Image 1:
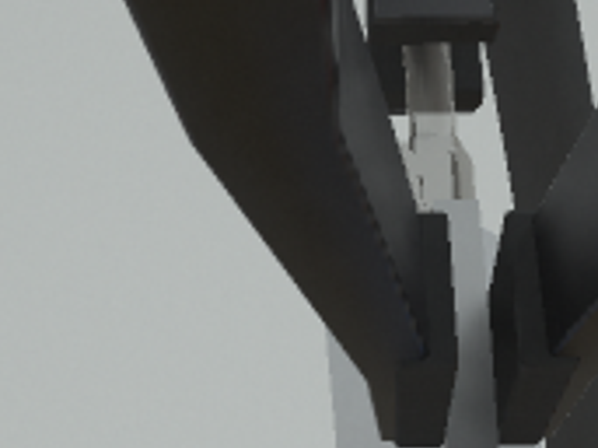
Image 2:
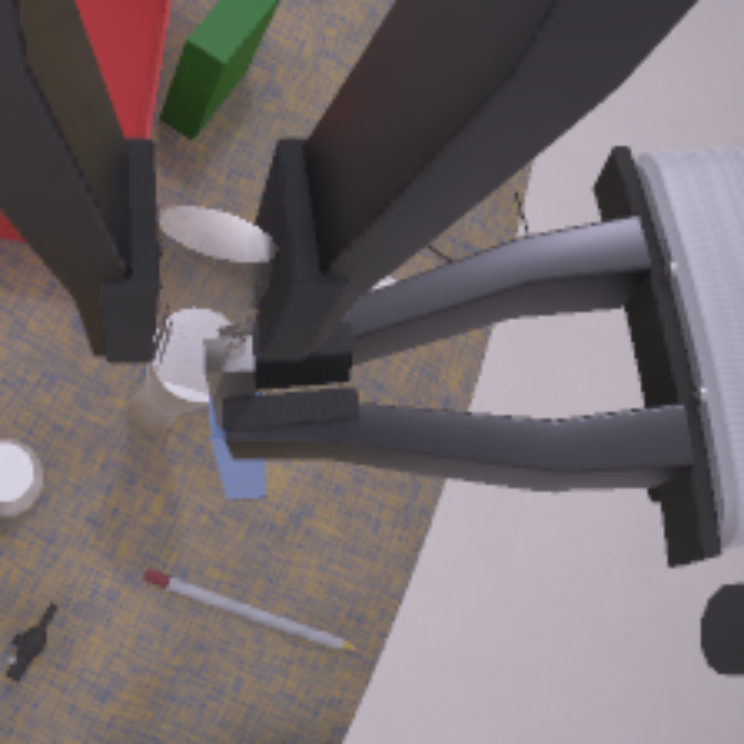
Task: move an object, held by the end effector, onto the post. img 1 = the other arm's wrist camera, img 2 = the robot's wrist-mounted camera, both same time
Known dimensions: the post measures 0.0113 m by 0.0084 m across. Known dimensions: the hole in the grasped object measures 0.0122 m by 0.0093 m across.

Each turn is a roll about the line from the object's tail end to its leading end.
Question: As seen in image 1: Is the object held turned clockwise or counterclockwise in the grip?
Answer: Counterclockwise
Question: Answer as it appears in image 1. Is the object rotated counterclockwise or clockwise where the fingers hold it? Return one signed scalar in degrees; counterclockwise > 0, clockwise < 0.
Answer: +20
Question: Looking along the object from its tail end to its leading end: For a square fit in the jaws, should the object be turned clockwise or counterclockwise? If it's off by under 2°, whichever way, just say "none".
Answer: Counterclockwise
